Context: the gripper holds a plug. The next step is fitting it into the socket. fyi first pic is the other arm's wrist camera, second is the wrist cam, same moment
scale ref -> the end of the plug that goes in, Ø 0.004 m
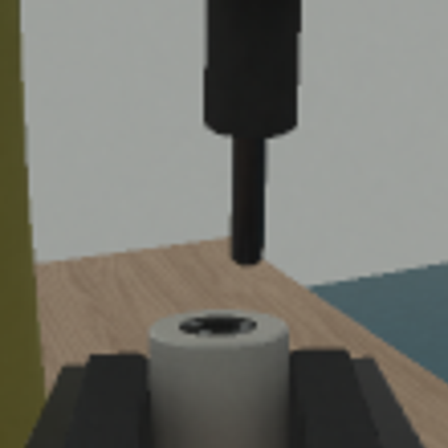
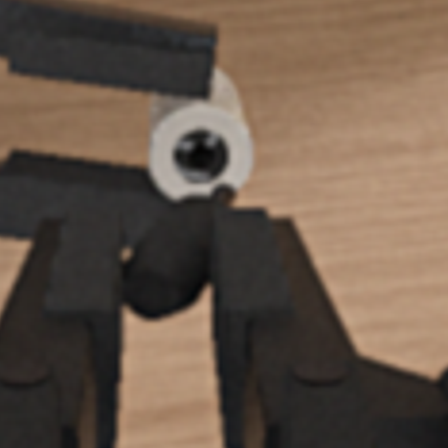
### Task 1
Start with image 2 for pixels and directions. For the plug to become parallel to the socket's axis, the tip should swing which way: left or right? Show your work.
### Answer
Tip at (225, 193)
30 mm back along its center line: (179, 256)
If it were straight, that would be at (237, 258)
The difference has a component of 57.2 px left
At about 7.64 px/mm, that's 57.2 / 7.64 = 7.5 mm
Its back end leans asin(7.5 / 30) = 14° that way, so its tip points right
=> Left

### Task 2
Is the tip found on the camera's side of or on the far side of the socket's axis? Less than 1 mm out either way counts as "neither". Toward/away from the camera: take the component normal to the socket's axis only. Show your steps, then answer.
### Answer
Image 2: tip at (225, 193), socket at (201, 156)
Image 1: tip at (246, 261), socket at (217, 326)
Let g be the gap along the axis, d the offset away from image 2's camera, and s the offset to the right in image 2
s ≈ 2.8 mm
In image 2 it looks 6.2 mm out along the axis: 0.26 g + 0.97 d - 0.03 s = 6.2
In image 1 it looks 7.7 mm out along the axis: 0.97 g + 0.07 d + 0.25 s = 7.7
Solving: g = 6.9 mm, d = 4.6 mm
=> Far side
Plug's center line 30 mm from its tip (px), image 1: (252, 22)
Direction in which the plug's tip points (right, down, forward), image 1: [-0.03, 0.96, 0.26]
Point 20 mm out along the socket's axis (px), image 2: (205, 192)
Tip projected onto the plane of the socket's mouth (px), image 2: (222, 181)
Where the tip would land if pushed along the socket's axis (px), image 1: (247, 316)
